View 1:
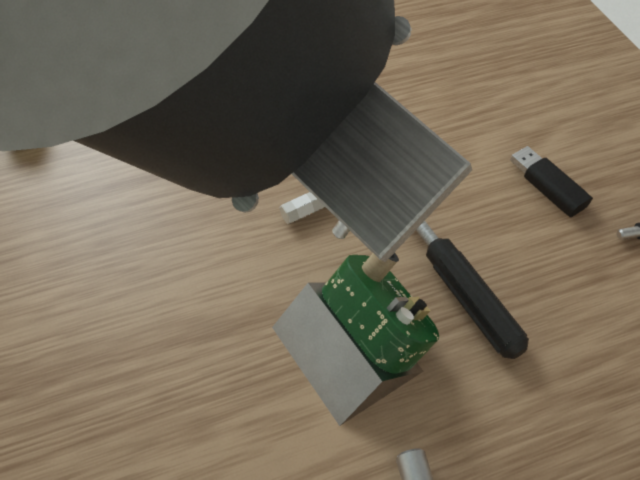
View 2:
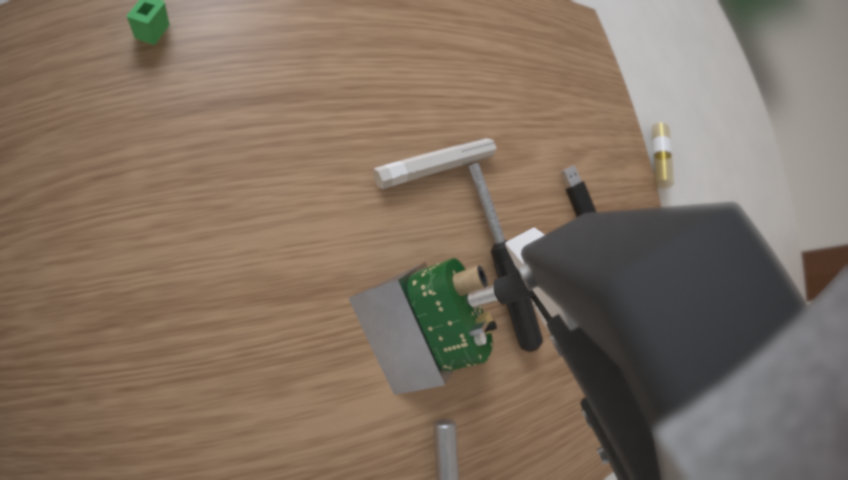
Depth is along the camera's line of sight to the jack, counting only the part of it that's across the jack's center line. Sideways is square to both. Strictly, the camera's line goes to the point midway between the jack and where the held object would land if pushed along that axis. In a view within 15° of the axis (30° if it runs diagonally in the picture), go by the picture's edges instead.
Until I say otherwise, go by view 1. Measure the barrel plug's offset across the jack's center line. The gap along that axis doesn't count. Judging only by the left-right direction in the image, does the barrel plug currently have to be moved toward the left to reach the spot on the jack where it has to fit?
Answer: No

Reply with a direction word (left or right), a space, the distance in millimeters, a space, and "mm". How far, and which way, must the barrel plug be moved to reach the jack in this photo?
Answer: right 19.9 mm

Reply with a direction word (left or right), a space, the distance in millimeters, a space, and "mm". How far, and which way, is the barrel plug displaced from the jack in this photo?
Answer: left 19.9 mm

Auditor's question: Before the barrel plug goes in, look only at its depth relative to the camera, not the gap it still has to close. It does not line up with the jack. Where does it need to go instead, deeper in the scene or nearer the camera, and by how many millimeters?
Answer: Deeper in the scene, 35.8 mm

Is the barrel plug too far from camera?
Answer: No

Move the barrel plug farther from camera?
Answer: Yes
